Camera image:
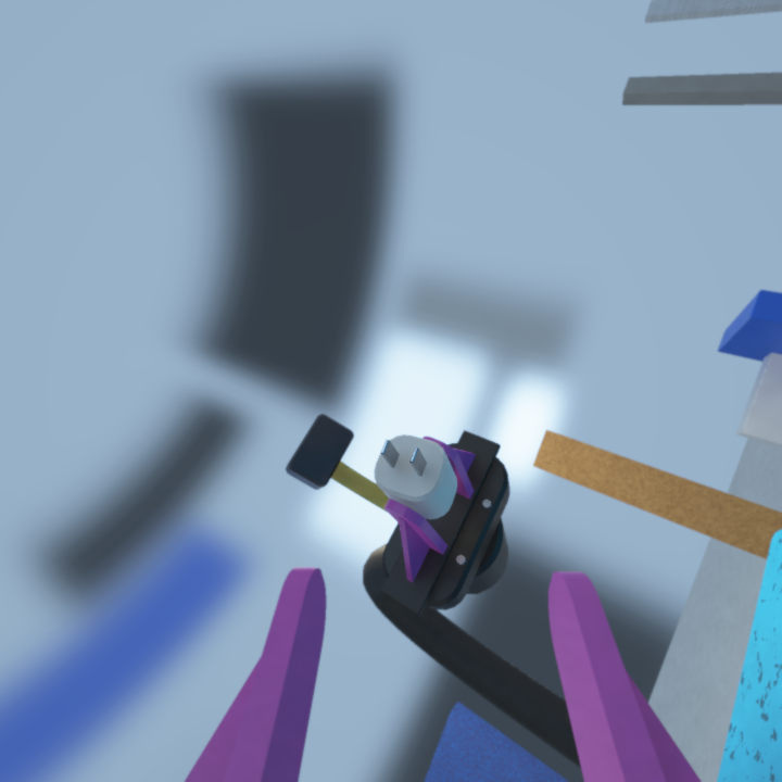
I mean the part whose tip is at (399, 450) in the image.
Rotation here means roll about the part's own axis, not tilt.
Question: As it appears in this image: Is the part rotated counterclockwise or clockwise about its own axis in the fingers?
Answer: counterclockwise

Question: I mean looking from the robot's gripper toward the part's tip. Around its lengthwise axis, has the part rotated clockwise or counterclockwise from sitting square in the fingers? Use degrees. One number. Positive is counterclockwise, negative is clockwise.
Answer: -8

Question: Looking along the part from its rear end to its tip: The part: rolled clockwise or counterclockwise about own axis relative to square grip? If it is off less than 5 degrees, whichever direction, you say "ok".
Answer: clockwise
